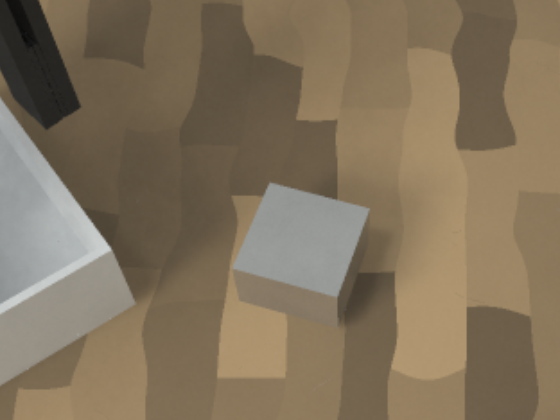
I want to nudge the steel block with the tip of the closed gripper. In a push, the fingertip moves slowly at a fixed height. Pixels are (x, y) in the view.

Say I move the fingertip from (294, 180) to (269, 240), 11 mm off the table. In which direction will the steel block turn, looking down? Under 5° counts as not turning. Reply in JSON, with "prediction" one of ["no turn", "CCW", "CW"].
{"prediction": "CCW"}

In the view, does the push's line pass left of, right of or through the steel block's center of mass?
Left of it

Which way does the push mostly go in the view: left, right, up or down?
down
